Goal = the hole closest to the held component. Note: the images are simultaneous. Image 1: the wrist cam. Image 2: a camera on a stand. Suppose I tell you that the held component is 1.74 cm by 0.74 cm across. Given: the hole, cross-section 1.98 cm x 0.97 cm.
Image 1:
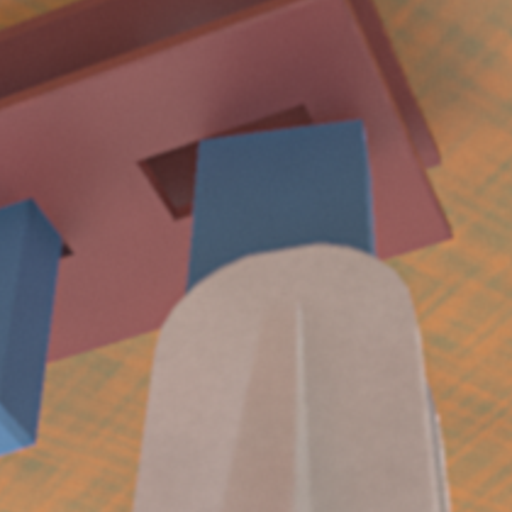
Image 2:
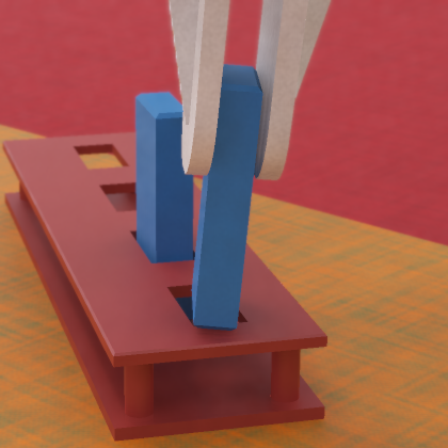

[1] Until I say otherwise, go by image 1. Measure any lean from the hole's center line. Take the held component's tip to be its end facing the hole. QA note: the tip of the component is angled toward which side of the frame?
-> Right
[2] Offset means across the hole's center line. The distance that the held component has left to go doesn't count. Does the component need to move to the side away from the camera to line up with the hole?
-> Yes
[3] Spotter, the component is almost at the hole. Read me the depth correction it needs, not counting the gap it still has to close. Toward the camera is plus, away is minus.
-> -2 mm
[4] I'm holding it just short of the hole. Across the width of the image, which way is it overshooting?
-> To the right.
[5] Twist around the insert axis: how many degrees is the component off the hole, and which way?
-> 13.3°, clockwise
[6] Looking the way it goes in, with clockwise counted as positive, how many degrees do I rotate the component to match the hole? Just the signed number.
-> -13.3
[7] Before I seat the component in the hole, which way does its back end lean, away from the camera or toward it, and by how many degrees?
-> Toward the camera, by 4.9 degrees.
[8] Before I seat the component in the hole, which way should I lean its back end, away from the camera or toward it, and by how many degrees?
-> Away from the camera, by 4.9 degrees.
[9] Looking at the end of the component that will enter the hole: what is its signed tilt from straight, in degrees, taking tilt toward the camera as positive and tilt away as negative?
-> -4.9°
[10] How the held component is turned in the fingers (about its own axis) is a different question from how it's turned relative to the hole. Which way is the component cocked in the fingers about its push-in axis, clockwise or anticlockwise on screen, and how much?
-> clockwise, 3.3°
